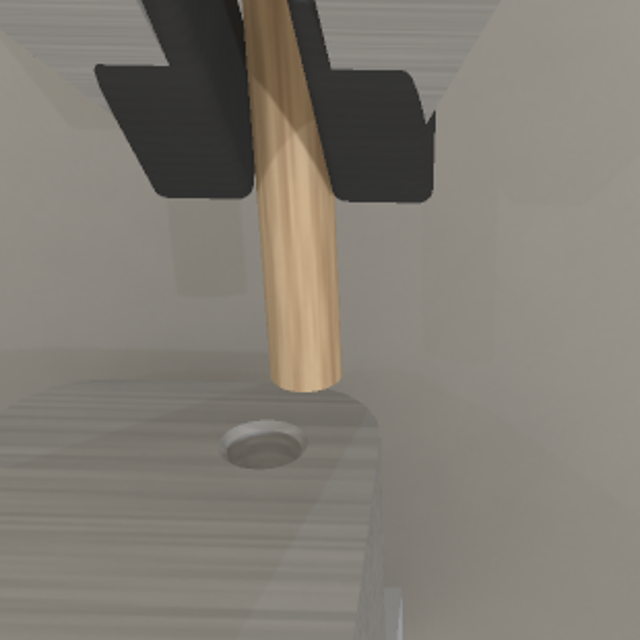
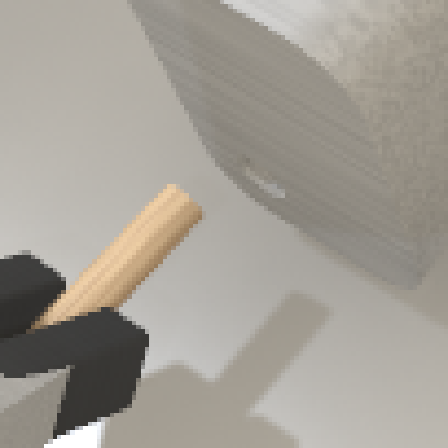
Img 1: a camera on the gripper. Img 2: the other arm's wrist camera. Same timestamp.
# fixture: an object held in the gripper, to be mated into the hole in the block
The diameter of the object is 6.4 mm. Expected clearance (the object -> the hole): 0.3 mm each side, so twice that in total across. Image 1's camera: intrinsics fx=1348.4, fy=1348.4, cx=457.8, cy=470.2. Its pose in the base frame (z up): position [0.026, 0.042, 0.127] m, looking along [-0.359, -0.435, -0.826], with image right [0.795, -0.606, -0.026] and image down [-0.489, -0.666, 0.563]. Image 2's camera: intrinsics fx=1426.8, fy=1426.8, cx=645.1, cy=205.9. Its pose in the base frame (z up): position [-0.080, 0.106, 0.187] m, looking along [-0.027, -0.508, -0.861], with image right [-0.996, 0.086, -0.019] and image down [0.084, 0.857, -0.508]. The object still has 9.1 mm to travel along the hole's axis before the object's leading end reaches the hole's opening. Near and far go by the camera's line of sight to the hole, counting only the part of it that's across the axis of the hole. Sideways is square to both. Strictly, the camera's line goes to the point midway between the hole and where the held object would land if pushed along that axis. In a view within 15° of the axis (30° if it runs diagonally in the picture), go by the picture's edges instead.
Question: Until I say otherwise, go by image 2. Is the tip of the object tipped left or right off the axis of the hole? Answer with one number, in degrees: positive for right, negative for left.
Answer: 0

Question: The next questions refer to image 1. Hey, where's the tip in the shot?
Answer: (306, 373)

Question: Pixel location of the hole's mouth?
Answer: (263, 444)

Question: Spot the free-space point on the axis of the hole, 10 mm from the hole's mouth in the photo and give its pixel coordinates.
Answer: (255, 352)

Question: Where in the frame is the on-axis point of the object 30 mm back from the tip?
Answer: (286, 38)

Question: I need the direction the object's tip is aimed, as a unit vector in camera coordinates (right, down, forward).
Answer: [-0.01, 0.83, 0.56]

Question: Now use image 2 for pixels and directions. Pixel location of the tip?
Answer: (185, 200)

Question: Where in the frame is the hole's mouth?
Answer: (261, 177)

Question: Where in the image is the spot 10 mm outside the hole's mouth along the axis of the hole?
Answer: (212, 230)

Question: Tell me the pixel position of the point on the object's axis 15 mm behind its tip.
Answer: (106, 284)

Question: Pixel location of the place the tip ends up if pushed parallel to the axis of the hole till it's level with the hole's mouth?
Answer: (230, 152)

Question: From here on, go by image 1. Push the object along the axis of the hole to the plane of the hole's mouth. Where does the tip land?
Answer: (311, 458)
